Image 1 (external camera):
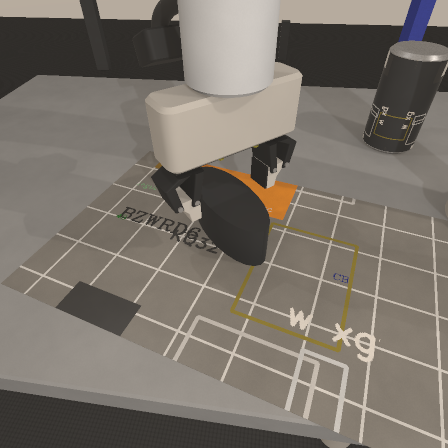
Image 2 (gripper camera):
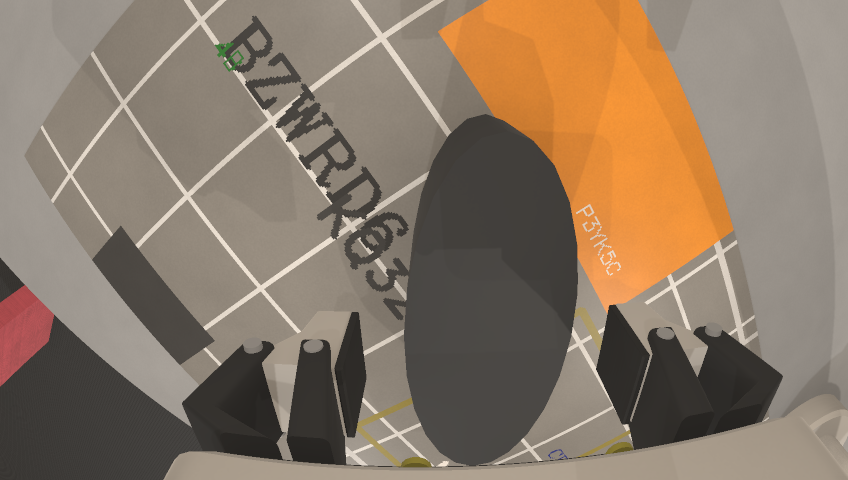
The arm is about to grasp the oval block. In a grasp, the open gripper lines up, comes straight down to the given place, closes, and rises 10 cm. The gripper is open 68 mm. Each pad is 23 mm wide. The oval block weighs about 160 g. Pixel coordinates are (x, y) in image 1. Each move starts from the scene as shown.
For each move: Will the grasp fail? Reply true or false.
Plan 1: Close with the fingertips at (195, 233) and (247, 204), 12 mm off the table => false
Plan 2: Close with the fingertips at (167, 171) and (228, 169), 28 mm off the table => true
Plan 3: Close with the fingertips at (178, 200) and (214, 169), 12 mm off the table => true
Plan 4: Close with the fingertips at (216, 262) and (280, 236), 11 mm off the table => false
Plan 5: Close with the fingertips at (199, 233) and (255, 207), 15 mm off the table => false
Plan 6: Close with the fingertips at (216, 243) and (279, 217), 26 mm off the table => false
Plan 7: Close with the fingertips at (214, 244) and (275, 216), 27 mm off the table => false
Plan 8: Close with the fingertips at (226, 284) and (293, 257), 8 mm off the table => true
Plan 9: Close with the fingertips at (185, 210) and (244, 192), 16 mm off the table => false
